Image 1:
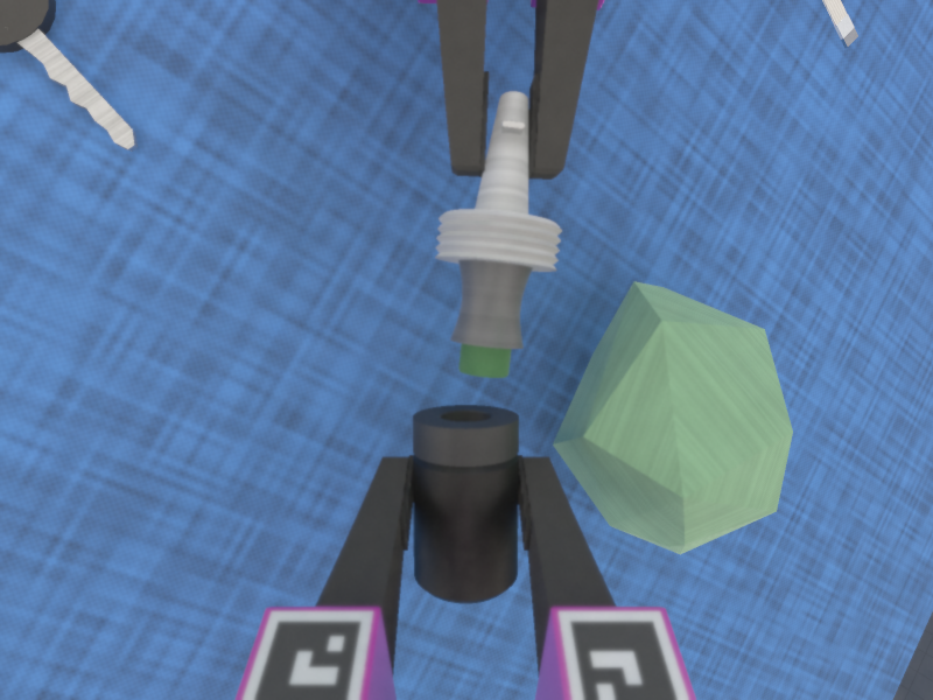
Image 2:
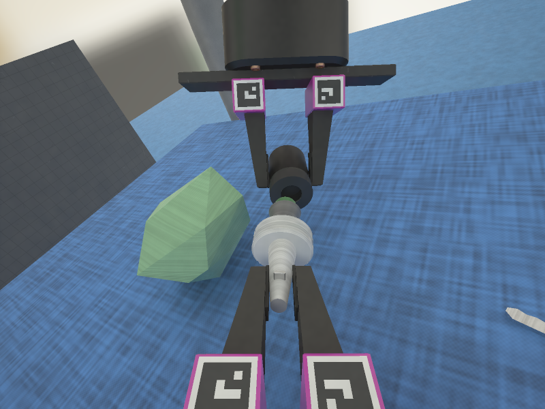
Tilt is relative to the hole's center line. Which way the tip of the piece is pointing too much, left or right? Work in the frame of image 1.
It points too much to the left.
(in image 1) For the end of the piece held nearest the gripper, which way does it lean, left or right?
right
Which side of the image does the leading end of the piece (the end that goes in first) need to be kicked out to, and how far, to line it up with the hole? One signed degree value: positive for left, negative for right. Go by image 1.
-6.2°
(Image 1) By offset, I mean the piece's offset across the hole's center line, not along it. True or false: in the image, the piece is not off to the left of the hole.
True
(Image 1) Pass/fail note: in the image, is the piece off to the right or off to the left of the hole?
Off to the right
